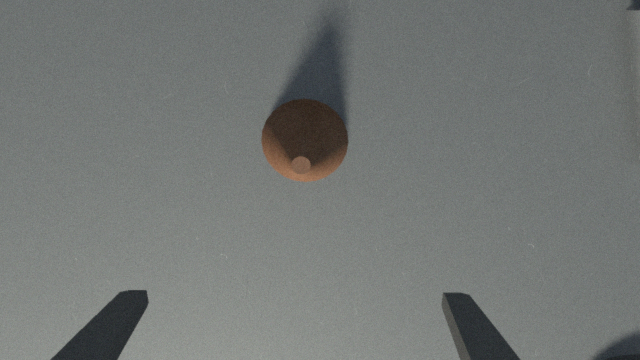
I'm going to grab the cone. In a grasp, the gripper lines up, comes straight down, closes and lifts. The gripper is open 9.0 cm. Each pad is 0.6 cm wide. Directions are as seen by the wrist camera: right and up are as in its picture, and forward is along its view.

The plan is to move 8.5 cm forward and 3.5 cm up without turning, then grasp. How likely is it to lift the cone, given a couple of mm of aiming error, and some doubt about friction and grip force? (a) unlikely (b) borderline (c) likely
a

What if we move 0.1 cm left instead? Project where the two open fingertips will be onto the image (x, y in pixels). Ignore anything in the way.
[145, 296] and [439, 298]

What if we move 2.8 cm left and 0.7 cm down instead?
[56, 319] and [349, 322]
